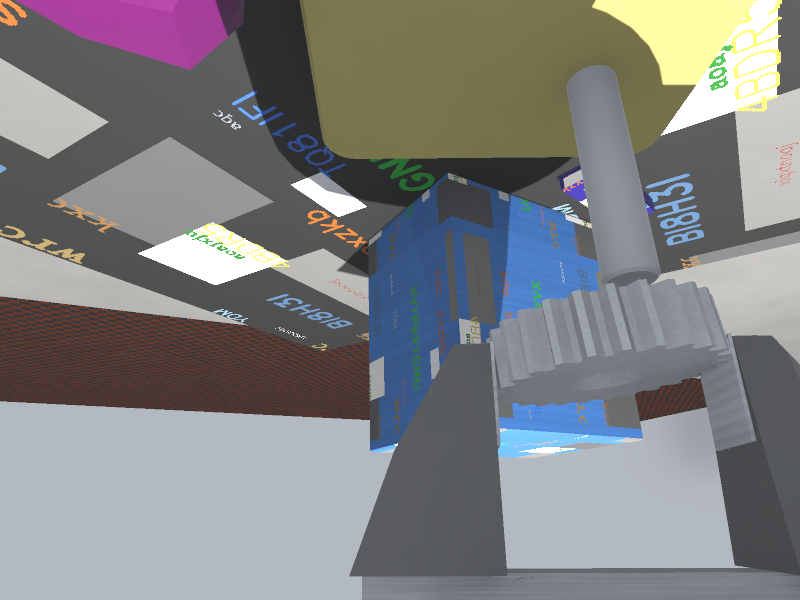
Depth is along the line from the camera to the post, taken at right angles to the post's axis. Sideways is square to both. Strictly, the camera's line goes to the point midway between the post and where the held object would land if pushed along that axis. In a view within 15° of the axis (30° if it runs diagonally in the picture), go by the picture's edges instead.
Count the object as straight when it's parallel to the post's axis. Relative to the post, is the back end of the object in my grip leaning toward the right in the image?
Yes
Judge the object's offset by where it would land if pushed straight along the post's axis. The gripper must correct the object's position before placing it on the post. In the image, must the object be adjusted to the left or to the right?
To the right
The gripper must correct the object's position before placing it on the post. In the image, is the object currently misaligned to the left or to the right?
To the left
